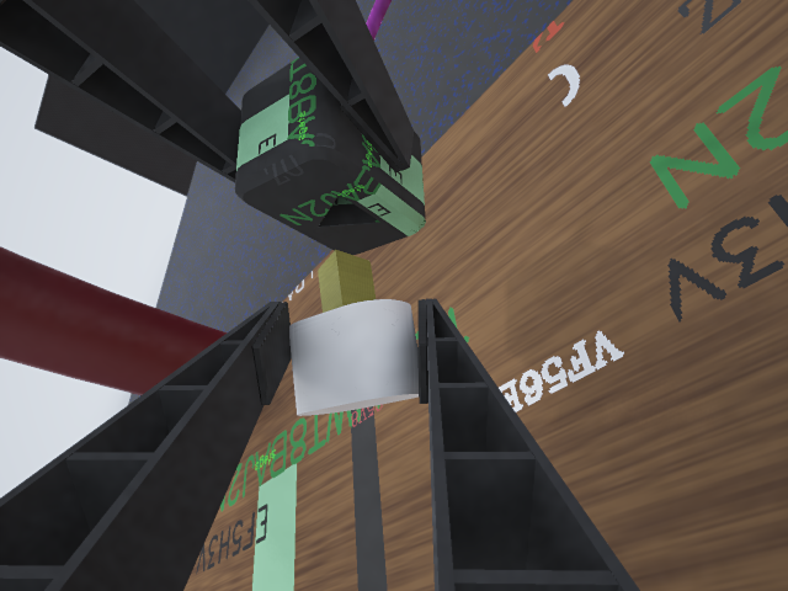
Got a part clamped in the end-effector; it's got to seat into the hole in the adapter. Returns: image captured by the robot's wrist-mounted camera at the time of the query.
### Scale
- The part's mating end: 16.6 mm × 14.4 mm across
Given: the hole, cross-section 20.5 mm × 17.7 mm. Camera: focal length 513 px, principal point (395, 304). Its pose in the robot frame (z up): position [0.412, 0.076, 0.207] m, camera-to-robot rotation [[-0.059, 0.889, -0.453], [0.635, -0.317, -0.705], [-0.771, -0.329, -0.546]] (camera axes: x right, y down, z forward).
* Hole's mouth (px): (346, 215)
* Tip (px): (341, 259)
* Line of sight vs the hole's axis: 60°
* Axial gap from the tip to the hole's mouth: 16 mm
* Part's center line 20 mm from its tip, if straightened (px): (341, 322)
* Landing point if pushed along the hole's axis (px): (341, 212)
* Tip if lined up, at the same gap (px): (346, 262)
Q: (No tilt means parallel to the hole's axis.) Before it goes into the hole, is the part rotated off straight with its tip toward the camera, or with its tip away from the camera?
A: It's rotated with its tip toward the camera.
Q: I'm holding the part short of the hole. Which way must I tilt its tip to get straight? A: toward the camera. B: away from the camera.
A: B
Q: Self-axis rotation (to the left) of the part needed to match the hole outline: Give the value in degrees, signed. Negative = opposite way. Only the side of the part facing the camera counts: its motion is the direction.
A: 0
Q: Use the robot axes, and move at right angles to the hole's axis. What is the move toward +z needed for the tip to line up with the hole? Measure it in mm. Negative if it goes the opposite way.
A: -2
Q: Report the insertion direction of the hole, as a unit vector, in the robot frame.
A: [-0.99, 0.03, 0.14]
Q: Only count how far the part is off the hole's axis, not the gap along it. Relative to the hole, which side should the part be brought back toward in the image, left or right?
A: Right
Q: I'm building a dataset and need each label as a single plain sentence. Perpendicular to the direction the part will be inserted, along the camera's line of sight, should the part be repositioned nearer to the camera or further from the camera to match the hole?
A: It should be repositioned further from the camera.
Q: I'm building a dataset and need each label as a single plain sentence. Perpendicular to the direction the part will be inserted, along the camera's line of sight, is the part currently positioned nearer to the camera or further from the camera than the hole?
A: It is positioned nearer to the camera.
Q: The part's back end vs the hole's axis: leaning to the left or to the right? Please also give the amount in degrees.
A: 7° right
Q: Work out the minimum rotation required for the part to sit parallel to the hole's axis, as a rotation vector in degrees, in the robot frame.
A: [0, -9, 1]
